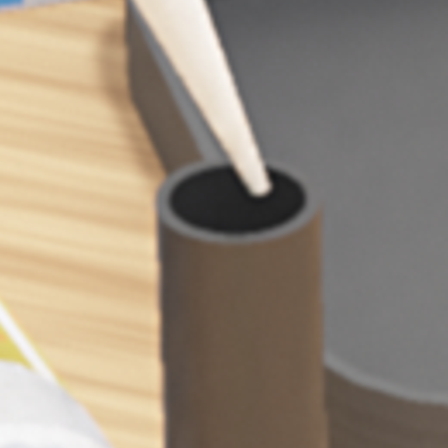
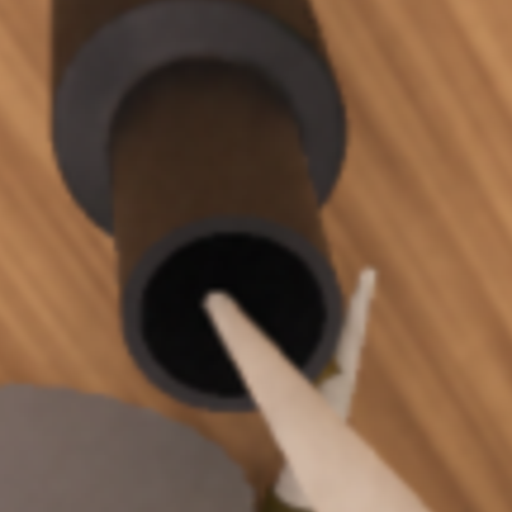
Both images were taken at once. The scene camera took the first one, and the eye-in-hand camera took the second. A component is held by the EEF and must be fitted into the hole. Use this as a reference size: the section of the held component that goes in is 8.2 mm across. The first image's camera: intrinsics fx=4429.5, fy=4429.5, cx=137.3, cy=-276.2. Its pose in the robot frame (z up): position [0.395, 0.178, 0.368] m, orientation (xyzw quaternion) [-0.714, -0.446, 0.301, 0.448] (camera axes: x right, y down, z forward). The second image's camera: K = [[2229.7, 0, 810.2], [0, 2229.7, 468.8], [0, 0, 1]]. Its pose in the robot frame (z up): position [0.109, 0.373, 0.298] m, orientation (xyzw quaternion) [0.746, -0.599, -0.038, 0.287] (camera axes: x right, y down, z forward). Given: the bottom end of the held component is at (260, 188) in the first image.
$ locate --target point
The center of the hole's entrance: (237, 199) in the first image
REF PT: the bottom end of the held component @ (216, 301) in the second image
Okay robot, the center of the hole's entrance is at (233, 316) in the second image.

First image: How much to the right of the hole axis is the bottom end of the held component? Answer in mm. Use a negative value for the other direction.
2.4
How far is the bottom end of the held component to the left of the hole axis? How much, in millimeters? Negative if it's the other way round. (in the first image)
-2.4
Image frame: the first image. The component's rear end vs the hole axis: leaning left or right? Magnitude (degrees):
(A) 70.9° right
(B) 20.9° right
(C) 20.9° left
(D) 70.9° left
C
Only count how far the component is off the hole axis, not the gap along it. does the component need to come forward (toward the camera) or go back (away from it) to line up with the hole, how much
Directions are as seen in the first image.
back, 0.8 mm
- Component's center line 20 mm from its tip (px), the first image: (187, 35)
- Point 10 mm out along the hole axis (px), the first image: (235, 115)
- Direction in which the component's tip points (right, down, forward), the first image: [0.39, 0.82, 0.42]
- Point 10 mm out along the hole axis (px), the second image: (243, 370)
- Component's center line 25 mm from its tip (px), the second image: (350, 488)
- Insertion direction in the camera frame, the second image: [-0.29, -0.47, 0.83]
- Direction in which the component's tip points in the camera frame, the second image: [-0.55, -0.58, 0.60]
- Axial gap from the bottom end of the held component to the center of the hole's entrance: 1.7 mm
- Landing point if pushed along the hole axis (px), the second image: (215, 292)
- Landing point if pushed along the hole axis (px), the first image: (260, 202)
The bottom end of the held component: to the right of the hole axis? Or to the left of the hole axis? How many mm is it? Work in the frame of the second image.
Left, 1.1 mm
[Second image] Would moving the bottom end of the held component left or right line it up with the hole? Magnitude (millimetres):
Right, 1.1 mm
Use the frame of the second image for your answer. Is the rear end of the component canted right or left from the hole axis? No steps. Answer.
Right
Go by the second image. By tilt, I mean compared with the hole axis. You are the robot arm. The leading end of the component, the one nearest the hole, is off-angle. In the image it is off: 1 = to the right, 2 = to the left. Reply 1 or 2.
2
